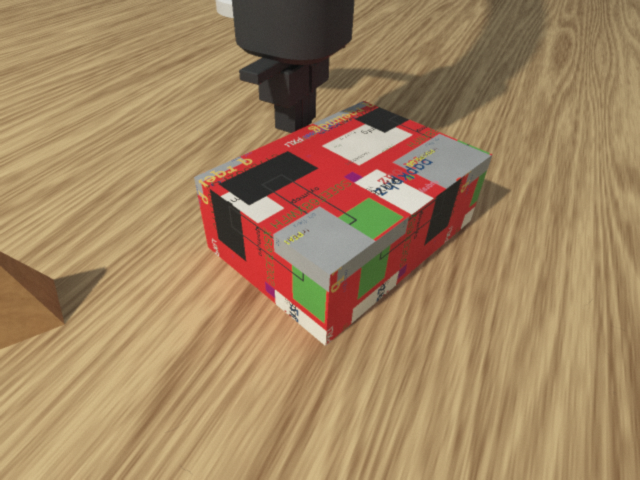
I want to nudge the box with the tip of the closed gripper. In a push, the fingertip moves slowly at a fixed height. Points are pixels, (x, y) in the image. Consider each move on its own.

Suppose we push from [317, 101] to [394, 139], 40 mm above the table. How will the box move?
It slides, and turns clockwise by about 25° (seen from above).

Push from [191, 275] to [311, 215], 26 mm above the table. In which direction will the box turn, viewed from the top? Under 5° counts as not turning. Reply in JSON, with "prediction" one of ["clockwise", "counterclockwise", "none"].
{"prediction": "none"}

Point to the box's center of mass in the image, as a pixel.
[348, 201]

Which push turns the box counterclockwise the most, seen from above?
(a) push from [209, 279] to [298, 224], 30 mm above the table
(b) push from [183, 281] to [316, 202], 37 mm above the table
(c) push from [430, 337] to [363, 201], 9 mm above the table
(c)
